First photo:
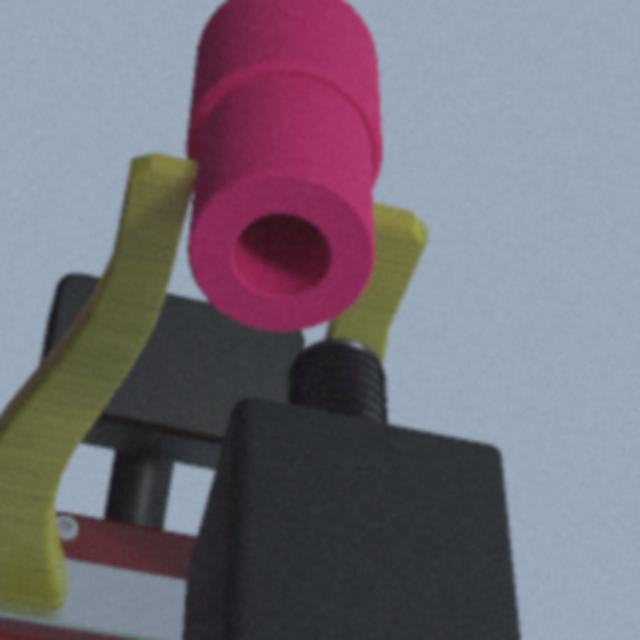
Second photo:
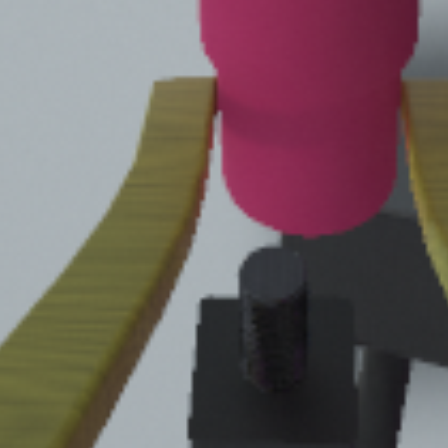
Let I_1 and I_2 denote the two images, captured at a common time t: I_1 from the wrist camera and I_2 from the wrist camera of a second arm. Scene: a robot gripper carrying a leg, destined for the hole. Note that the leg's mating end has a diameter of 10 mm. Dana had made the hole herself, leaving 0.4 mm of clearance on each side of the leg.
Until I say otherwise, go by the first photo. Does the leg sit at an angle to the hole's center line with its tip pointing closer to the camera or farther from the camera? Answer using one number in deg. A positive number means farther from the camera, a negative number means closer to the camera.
-1
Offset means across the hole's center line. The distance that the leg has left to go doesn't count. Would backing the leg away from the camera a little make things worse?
No
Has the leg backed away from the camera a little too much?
No
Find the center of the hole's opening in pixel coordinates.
x=281, y=256
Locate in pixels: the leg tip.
x=336, y=374
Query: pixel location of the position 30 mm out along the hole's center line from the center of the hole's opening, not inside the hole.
x=276, y=427
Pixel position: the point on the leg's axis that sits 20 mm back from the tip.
x=338, y=513
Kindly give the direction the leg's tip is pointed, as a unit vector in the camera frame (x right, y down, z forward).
[-0.02, -0.72, 0.70]
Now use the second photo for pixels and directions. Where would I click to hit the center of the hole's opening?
x=309, y=168
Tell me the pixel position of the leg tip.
x=272, y=272
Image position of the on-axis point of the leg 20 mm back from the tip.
x=274, y=361
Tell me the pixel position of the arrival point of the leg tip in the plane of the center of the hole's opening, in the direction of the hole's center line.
x=268, y=139
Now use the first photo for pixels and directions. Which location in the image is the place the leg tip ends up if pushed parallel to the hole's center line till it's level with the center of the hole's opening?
x=334, y=232
